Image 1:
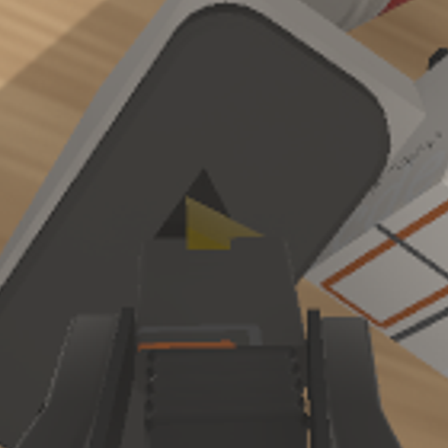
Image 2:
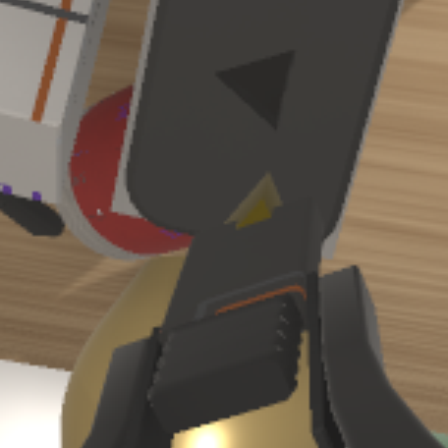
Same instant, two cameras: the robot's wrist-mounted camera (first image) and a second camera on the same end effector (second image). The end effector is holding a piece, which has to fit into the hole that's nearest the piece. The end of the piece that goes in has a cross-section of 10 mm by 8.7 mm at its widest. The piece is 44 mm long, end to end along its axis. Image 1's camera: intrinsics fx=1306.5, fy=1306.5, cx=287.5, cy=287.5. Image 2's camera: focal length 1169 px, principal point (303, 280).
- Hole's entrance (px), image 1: (200, 216)
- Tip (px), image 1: (212, 235)
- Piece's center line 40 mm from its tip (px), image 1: (225, 418)
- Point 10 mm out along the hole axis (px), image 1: (197, 245)
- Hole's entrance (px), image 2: (262, 84)
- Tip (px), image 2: (262, 212)
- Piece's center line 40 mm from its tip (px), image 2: (225, 373)
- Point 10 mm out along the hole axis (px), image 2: (260, 104)
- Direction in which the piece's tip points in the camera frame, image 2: [0.05, -0.43, 0.90]
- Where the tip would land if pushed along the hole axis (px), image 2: (266, 144)
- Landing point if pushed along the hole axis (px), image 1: (220, 156)
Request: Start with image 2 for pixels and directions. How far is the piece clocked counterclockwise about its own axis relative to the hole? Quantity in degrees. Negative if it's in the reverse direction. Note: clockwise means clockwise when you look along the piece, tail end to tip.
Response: 34.5
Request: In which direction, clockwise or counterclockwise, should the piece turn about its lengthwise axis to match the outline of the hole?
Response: Clockwise
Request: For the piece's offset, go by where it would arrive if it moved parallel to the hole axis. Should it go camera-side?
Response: Yes.
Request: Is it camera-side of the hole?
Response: No.
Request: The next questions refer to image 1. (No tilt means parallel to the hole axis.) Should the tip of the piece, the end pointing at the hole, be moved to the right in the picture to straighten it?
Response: Yes
